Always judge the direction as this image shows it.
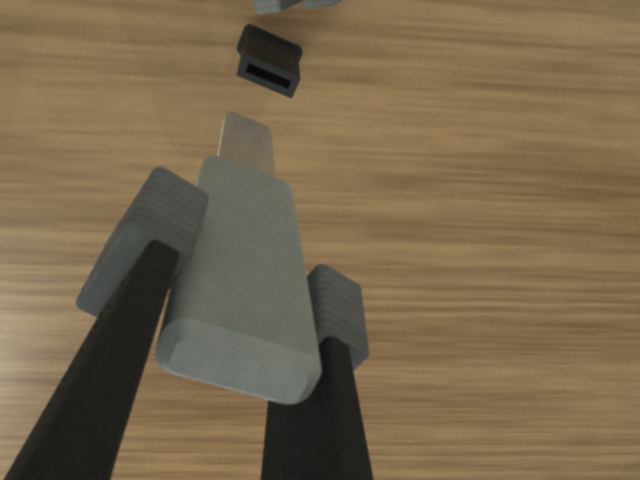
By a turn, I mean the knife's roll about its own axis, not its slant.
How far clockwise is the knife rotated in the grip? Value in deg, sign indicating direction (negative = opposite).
-12.2
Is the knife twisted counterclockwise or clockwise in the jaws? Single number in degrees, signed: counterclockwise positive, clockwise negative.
+12.2
